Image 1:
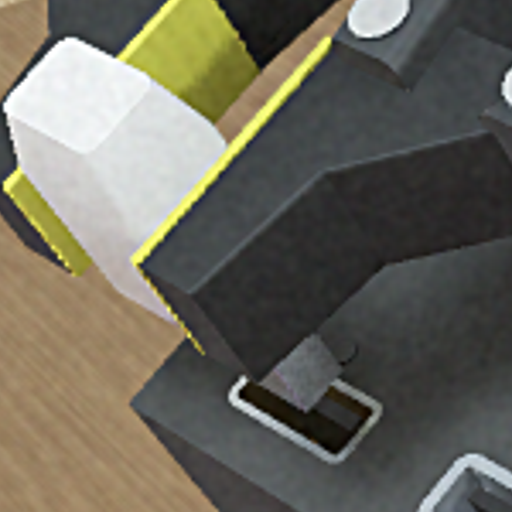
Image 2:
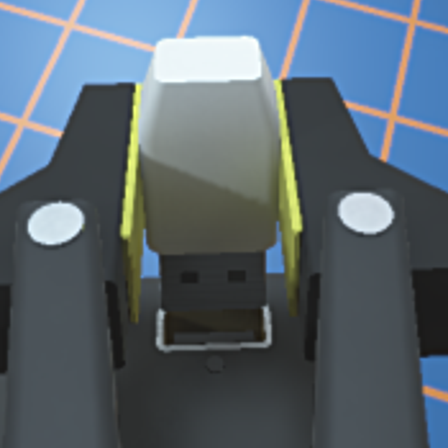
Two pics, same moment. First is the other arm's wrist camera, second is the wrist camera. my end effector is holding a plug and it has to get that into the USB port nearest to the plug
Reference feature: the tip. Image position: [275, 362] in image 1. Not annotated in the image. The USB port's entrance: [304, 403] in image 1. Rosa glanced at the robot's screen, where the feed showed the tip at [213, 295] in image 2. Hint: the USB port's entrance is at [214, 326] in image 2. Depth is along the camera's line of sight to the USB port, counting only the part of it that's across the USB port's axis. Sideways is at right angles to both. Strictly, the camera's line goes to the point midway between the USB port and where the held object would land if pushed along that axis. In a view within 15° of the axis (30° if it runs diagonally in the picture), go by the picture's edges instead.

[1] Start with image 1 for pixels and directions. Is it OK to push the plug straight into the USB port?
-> Yes. It's lined up and straight, so guide it straight in.
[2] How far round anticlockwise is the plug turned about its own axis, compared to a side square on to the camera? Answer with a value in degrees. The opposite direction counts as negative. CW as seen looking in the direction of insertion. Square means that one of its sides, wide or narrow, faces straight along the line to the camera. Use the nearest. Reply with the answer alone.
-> 17
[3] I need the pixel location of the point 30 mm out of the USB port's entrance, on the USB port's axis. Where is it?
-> [134, 177]
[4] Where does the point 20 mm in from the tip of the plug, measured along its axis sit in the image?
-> [163, 211]
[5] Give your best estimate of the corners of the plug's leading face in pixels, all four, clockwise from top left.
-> [244, 312], [346, 370], [308, 414], [208, 354]
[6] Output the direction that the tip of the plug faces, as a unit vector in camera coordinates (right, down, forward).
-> [0.40, 0.58, 0.71]
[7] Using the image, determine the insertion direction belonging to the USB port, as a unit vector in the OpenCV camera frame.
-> [0.41, 0.58, 0.70]
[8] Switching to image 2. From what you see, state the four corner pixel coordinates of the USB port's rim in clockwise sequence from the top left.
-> [163, 311], [263, 307], [266, 342], [162, 346]
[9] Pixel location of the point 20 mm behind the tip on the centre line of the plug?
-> [210, 165]
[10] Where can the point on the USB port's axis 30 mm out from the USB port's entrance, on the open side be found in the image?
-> [210, 132]
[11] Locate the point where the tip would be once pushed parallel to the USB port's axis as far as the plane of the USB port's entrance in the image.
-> [214, 327]
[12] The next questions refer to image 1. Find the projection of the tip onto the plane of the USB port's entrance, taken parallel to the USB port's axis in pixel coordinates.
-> [305, 402]
